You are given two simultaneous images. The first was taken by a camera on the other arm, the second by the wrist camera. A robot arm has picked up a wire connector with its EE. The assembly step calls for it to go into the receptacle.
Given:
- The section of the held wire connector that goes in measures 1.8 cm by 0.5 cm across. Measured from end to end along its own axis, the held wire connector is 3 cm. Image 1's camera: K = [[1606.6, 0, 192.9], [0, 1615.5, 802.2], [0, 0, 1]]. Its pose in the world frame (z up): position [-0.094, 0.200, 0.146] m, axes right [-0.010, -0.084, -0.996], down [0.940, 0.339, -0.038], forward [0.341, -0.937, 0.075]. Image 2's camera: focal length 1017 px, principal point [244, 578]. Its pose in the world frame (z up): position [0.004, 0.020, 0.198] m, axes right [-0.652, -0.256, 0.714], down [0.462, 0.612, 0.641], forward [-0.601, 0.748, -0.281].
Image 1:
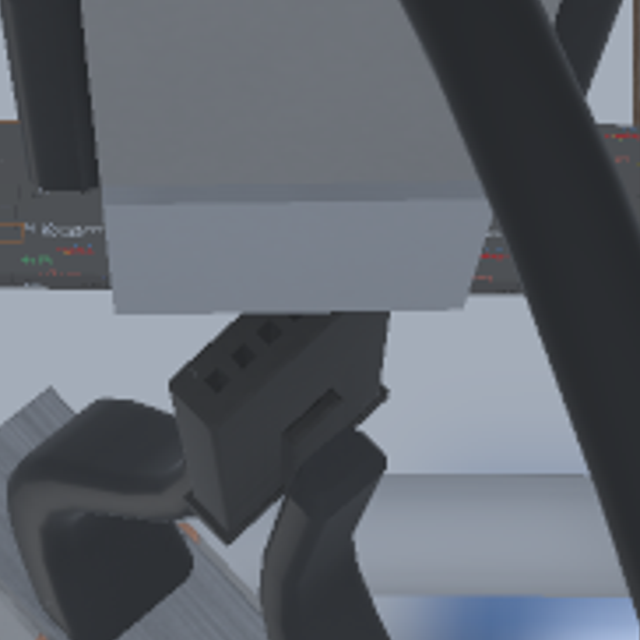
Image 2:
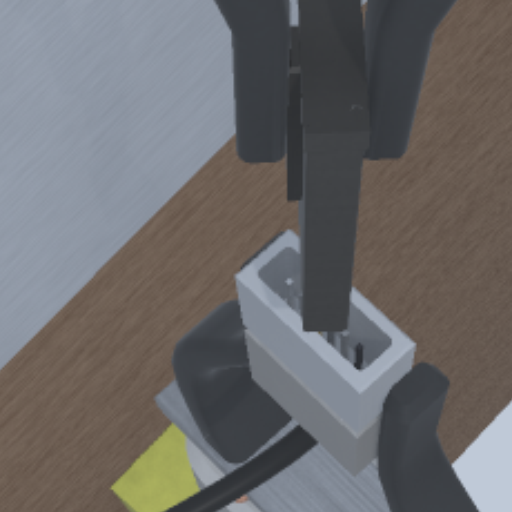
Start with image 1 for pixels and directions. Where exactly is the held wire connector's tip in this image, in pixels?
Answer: [282, 320]
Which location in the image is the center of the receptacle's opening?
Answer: [286, 249]
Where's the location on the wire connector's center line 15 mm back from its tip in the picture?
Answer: [284, 394]
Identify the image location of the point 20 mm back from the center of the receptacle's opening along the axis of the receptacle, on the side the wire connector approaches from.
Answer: [273, 389]
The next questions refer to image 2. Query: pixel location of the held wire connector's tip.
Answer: [322, 265]
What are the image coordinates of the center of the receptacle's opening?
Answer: [323, 307]
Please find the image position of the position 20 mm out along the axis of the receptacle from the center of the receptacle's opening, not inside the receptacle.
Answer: [323, 210]
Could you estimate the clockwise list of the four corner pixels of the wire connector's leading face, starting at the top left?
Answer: [298, 202], [341, 200], [348, 332], [302, 334]
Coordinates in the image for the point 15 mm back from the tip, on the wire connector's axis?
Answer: [326, 168]
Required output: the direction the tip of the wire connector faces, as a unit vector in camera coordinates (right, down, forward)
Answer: [0.04, 0.35, 0.93]
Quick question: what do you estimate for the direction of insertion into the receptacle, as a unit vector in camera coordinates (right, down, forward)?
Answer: [0.08, 0.24, 0.97]
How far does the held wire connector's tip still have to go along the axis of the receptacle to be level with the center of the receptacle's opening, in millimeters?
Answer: 9.2 mm
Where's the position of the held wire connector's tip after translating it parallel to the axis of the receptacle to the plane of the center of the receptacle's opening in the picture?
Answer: [322, 306]
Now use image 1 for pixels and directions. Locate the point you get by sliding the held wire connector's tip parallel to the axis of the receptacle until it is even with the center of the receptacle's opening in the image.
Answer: [289, 249]
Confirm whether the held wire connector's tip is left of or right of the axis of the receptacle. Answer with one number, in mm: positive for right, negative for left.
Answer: +0.2
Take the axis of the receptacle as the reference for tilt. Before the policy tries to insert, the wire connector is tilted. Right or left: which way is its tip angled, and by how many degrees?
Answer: Left, 3 degrees
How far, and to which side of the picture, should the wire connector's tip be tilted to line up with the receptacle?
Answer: 3° to the right
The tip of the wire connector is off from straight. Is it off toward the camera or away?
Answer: toward
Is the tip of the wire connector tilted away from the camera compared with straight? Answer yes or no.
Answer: no
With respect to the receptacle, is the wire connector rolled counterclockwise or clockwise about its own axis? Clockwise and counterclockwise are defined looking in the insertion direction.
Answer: Clockwise
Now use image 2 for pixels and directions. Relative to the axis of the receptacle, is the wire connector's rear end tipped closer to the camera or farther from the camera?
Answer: Farther
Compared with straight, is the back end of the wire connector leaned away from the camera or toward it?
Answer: Away from the camera
